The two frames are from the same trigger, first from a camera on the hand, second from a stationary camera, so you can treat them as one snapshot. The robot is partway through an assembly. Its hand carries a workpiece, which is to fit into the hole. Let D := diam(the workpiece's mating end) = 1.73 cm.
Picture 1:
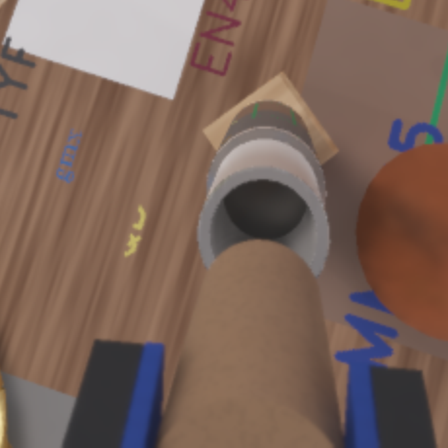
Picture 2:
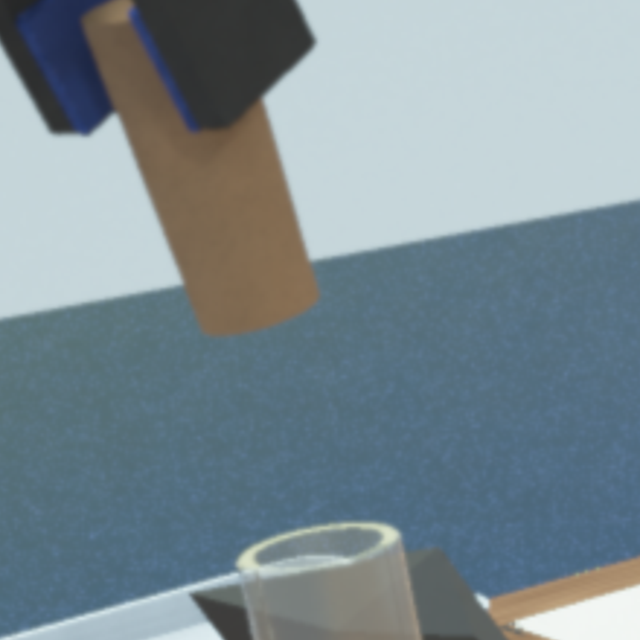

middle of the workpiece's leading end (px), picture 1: (260, 301)
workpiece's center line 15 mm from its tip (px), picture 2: (221, 195)
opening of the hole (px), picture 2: (318, 547)
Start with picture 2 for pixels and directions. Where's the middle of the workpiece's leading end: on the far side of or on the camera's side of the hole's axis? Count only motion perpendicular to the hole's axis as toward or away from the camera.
camera's side
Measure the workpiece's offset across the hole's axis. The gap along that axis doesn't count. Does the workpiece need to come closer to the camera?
No.
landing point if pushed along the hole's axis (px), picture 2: (311, 550)
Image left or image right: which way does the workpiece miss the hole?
Image left
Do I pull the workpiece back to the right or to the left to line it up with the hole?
right
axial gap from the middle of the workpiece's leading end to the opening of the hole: 31.5 mm
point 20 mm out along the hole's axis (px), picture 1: (261, 266)
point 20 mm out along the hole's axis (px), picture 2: (286, 397)
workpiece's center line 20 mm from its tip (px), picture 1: (255, 385)
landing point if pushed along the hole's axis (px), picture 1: (263, 245)
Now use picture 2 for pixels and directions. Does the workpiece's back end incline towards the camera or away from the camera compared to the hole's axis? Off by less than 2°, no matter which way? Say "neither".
towards
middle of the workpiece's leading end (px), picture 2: (260, 311)
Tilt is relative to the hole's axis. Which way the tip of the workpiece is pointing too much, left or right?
It points too much to the right.
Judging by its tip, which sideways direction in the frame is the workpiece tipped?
Right
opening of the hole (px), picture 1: (263, 235)
